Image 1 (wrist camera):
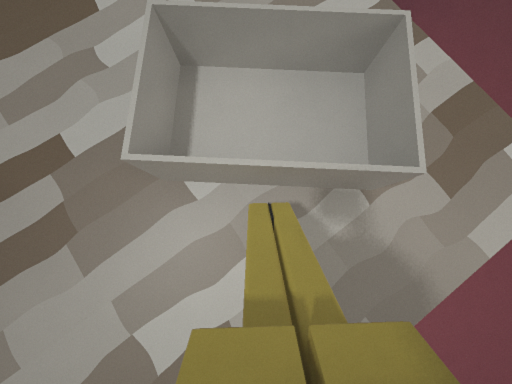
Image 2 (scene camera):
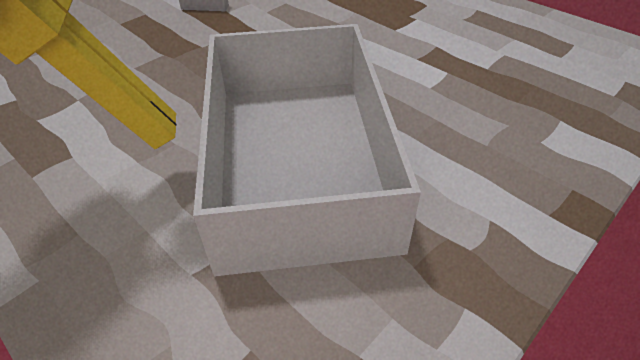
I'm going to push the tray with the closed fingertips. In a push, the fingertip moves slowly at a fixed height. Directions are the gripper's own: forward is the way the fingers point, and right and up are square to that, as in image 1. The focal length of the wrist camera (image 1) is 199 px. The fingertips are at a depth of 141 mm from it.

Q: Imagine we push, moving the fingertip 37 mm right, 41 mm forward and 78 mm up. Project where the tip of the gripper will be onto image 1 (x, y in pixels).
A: [312, 100]

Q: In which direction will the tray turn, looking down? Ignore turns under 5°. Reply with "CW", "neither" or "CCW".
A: CCW

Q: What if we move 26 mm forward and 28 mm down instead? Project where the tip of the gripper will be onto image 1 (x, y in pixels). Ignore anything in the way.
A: [267, 231]

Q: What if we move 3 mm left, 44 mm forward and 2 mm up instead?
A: [262, 193]

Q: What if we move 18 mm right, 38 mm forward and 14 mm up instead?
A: [286, 181]
